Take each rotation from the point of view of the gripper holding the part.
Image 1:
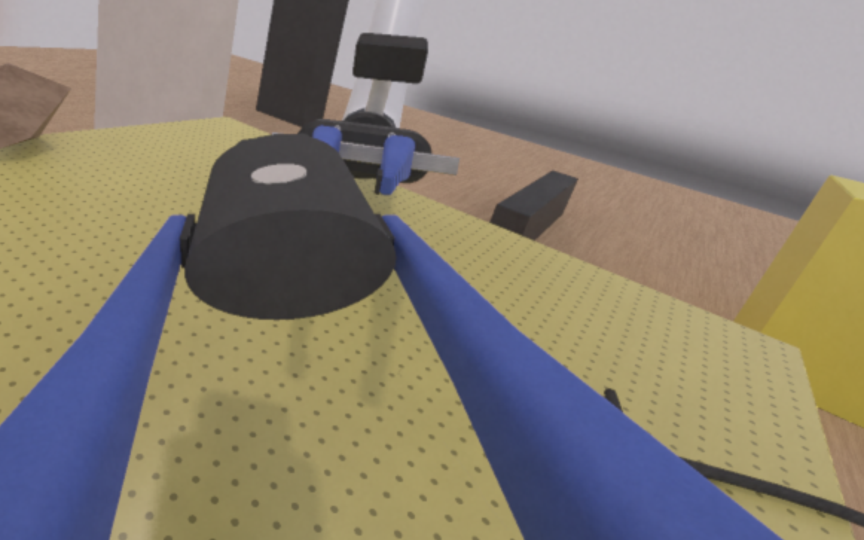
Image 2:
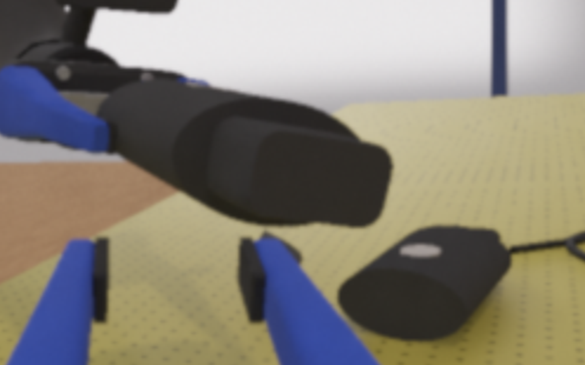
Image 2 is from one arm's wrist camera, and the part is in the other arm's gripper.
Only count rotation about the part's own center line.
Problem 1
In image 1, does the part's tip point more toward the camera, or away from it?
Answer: Away

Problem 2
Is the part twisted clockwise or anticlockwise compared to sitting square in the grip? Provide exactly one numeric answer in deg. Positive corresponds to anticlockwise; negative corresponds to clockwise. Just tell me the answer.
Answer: 6

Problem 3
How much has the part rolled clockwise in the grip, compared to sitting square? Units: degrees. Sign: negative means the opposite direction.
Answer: -6
